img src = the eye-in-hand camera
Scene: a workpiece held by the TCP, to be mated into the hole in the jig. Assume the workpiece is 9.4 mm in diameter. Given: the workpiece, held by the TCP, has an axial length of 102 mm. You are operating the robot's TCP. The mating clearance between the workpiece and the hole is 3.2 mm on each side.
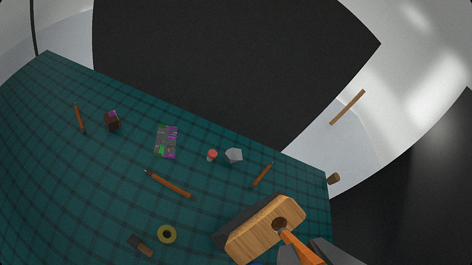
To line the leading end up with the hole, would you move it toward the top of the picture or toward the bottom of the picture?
Up
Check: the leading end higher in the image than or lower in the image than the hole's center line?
Lower
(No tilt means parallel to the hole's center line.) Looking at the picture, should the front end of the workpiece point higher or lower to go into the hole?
higher
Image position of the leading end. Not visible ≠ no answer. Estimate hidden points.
(282, 232)
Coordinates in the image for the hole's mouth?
(279, 224)
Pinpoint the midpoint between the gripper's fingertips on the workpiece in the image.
(298, 247)
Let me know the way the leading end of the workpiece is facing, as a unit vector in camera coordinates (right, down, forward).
[0.07, 0.35, 0.93]
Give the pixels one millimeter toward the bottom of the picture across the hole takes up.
0.9
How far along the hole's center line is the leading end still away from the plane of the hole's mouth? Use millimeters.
Unclear at this size: about 3 to 21 mm. A closer look would settle it.
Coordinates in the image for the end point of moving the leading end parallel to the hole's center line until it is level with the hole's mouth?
(279, 227)
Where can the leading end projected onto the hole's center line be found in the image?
(282, 229)
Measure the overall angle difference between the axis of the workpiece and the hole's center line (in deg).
4°
